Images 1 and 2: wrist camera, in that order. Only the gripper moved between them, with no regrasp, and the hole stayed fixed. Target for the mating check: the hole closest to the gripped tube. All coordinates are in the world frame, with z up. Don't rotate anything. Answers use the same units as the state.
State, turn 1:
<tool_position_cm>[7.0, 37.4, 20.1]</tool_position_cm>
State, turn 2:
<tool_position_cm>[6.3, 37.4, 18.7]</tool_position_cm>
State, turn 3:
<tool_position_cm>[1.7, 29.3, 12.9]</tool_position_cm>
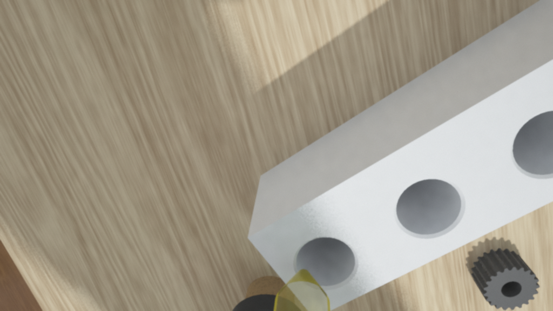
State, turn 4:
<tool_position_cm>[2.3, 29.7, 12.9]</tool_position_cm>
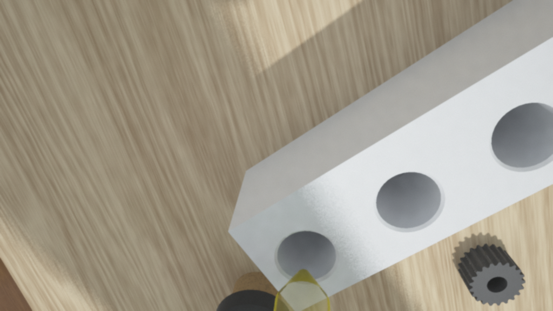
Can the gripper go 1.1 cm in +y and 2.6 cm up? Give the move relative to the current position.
[0.0, 1.1, 2.6]

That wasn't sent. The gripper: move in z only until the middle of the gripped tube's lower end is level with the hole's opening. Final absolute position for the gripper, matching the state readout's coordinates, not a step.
[2.3, 29.7, 12.7]
